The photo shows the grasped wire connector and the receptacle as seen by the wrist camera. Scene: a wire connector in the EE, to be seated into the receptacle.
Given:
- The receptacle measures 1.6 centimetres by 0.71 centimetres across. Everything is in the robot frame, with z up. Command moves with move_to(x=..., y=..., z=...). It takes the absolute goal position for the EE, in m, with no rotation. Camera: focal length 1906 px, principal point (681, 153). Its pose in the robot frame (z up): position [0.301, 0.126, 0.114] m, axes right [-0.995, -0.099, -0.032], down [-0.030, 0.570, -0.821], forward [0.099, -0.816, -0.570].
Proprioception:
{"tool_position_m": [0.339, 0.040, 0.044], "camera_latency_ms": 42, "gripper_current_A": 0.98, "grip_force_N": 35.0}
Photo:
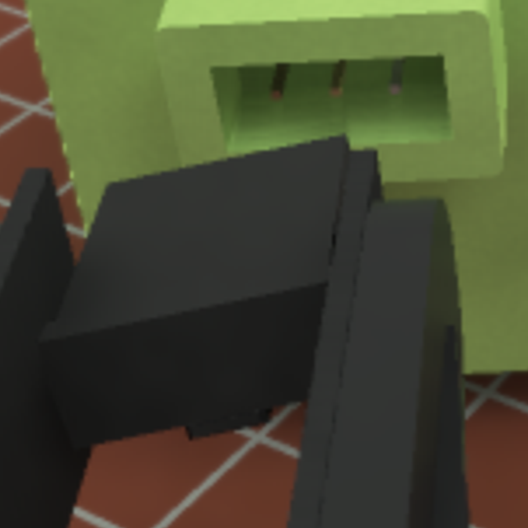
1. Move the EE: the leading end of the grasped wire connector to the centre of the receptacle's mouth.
move_to(x=0.336, y=0.028, z=0.044)
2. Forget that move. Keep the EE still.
move_to(x=0.339, y=0.040, z=0.044)
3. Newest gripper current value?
0.98 A
